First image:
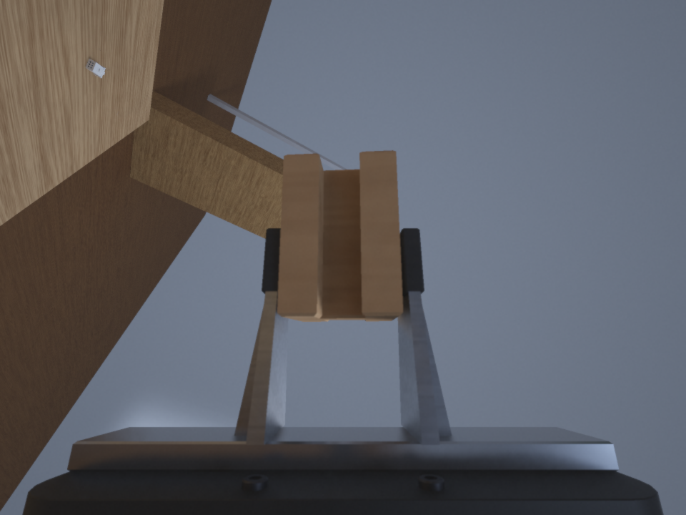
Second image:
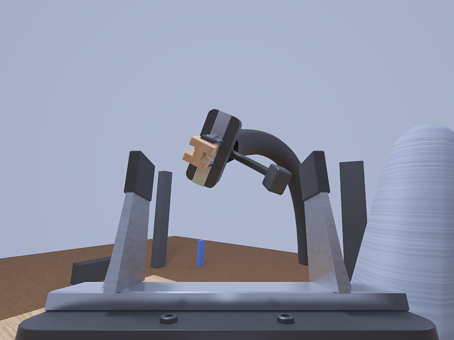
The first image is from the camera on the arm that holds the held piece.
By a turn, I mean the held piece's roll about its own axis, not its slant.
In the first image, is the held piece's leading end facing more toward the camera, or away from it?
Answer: away
